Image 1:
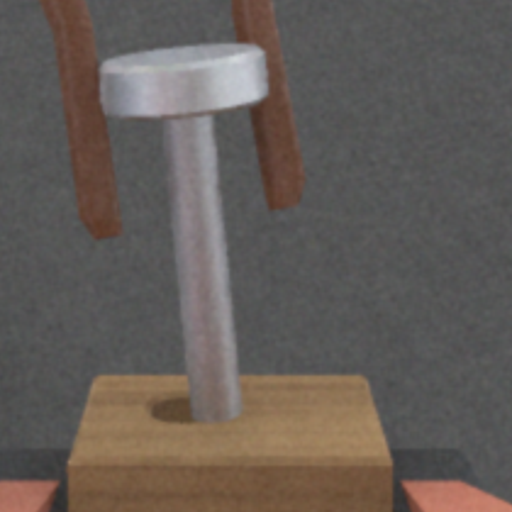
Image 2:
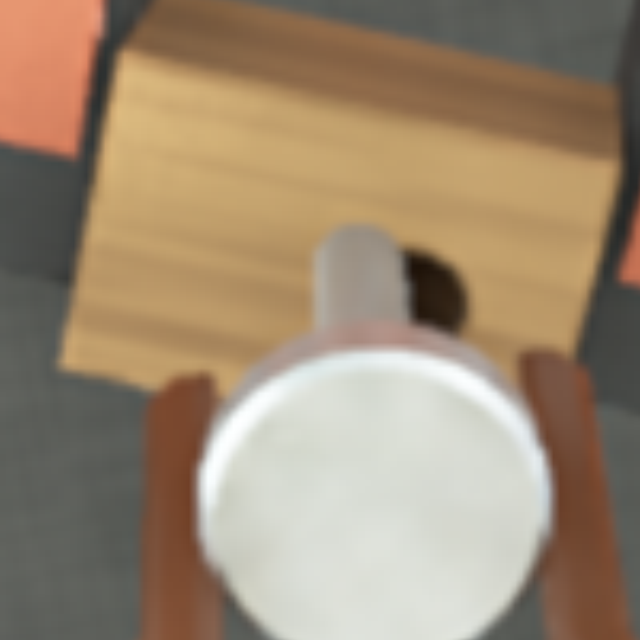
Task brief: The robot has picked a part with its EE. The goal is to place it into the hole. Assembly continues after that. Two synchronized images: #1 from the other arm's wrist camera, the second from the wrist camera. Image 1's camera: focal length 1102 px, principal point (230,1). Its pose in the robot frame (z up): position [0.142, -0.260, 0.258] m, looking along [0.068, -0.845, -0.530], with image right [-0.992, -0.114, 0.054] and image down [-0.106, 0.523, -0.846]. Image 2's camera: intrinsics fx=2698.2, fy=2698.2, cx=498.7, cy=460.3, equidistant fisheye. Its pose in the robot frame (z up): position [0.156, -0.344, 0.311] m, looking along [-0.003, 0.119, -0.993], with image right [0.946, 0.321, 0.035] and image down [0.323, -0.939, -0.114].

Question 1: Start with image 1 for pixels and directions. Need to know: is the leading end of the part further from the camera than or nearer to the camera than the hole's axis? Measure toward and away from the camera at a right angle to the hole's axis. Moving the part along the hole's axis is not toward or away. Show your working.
Image 1: tip at (217,411), hole at (183,406)
Image 2: tip at (358,264), hole at (409,308)
Let g be the gap along the axis, d the offset away from image 1's camera, and s the offset to the right in image 1
s ≈ 2.9 mm
In image 1 it looks -0.4 mm out along the axis: 0.92 g + 0.4 d - 0.01 s = -0.4
In image 2 it looks -1.8 mm out along the axis: 0.33 g + 0.94 d - 0.03 s = -1.8
Solving: g = 0.5 mm, d = -2.0 mm
Final answer: nearer

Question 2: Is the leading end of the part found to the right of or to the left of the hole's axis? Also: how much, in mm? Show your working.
Tip at (217,411), hole at (183,406)
Gap along the axis ≈ 0.4 mm
Pushed straight in, it lands at (217,415)
Its miss has a component of 33.9 px to the right
Scale that way ≈ 11.6 px/mm
Offset = 33.9 / 11.6 = 2.9 mm
Final answer: right, 2.9 mm

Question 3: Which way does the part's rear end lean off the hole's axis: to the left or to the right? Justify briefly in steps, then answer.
Tip at (217,411)
30 mm back along its center line: (182,63)
If it were straight, that would be at (216,62)
The difference has a component of 34.8 px to the left
At about 11.93 px/mm, that's 34.8 / 11.93 = 2.9 mm
Its rear end leans asin(2.9 / 30) = 6° that way, so its tip points to the right
Final answer: left
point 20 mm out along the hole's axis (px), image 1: (182,179)
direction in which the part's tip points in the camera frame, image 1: [0.10, 0.99, 0.06]
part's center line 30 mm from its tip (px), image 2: (375,512)
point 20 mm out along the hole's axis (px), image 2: (383,459)
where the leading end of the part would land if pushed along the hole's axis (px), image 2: (359,262)

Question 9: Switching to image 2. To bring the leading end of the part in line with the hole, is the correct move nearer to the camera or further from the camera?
further

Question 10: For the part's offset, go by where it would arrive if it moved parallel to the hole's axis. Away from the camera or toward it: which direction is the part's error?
Toward the camera.
